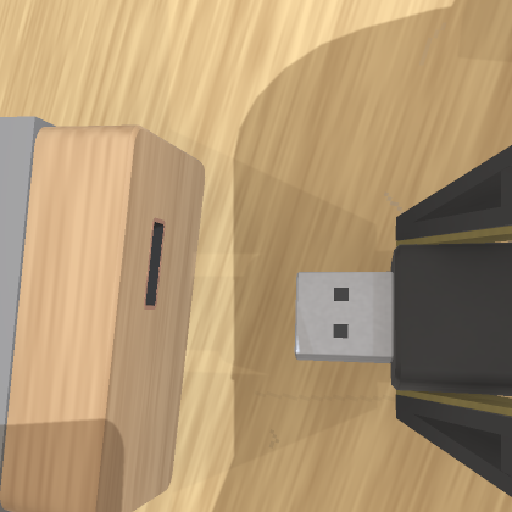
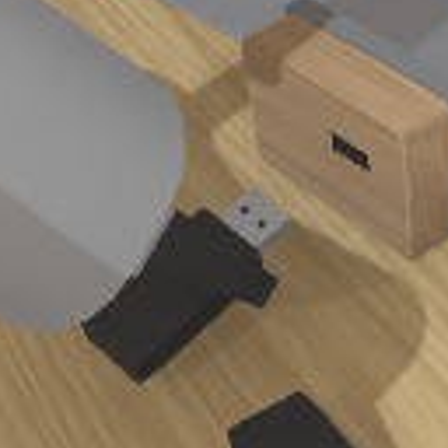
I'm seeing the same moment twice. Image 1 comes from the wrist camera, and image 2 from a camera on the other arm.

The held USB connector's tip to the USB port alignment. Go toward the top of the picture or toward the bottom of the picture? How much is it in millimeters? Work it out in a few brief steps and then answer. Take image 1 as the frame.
Tip at [296, 316], USB port at [154, 264]
Gap along the axis ≈ 18.9 mm
Pushed straight in, it lands at [165, 302]
Its miss has a component of 36.6 px toward the bottom of the picture
Scale that way ≈ 6.55 px/mm
Offset = 36.6 / 6.55 = 5.6 mm
Answer: 5.6 mm up
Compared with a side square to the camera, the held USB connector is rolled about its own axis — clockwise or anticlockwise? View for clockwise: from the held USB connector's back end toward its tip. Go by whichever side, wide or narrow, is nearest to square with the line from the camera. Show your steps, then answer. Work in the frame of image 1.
Across its tip, its midline runs from [295, 356] to [297, 276]
Square to the camera, that would run from [295, 357] to [296, 274]
So it's rolled about 15° clockwise
Answer: Clockwise
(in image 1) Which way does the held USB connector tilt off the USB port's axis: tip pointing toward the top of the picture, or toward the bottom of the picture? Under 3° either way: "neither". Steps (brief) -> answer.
Tip at [296, 316]
20 mm back along its center line: [462, 318]
If it were straight, that would be at [463, 333]
The difference has a component of 14.5 px toward the top of the picture
At about 7.65 px/mm, that's 14.5 / 7.65 = 1.9 mm
Its back end leans asin(1.9 / 20) = 5° that way, so its tip points toward the bottom of the picture
Answer: Down
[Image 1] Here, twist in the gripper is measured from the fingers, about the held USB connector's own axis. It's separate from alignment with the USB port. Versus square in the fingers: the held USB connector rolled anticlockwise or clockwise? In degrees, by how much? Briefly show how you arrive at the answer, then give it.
Across its tip, its midline runs from [295, 356] to [297, 276]
Square in the fingers, that would run from [295, 357] to [296, 274]
So it's rolled about 16° clockwise
Answer: 16° clockwise
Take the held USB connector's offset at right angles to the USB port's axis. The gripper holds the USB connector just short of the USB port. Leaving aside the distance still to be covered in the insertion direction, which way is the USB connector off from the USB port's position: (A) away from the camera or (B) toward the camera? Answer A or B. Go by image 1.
A
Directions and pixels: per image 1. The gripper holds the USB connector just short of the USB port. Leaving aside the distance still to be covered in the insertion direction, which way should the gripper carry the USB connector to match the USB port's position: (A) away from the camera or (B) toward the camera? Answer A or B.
B
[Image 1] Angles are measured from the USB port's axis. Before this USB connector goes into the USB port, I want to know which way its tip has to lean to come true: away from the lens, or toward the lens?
Away from the lens
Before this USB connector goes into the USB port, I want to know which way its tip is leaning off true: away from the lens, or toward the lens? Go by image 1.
Toward the lens
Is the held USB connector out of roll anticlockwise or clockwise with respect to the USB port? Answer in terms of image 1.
Clockwise
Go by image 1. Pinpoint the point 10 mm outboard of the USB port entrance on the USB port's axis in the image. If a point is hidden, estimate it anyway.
[224, 269]
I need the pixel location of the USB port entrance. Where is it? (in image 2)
[350, 151]
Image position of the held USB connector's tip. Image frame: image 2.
[271, 206]
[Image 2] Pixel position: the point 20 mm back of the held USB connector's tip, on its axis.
[206, 263]
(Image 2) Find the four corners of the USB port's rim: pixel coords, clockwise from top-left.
[331, 131], [367, 155], [369, 172], [333, 148]
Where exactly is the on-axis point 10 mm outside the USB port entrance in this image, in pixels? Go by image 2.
[315, 173]
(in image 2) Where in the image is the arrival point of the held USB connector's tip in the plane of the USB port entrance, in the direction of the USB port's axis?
[336, 166]
